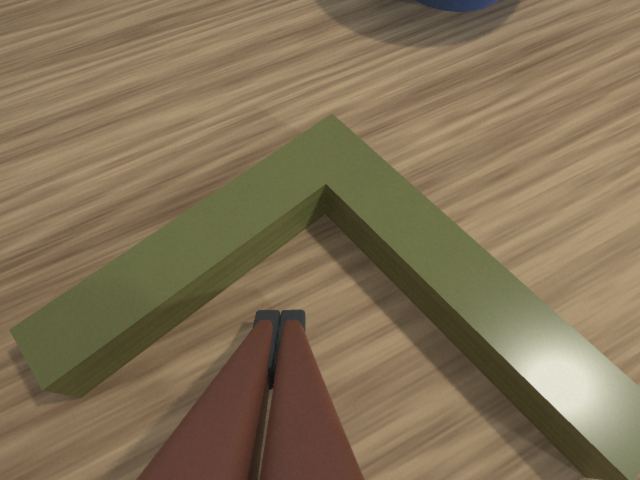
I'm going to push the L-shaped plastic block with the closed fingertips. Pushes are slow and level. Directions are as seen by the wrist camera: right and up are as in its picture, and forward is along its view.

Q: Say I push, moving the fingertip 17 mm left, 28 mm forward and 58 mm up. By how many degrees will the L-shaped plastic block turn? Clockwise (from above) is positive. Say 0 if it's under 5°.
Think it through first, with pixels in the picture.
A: The push goes from [281, 320] to [246, 174].
In the picture, it goes mostly up.
The center of mass is at [335, 269]. Projected to the push's height, it's at [334, 273].
The push's line passes left of the center of mass.
Pushing up, left of the center of mass, turns it clockwise.
Answer: 18

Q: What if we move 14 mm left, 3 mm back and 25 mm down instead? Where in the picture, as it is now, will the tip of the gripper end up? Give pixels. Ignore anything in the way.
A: [242, 390]

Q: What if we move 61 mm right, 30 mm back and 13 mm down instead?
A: [477, 382]
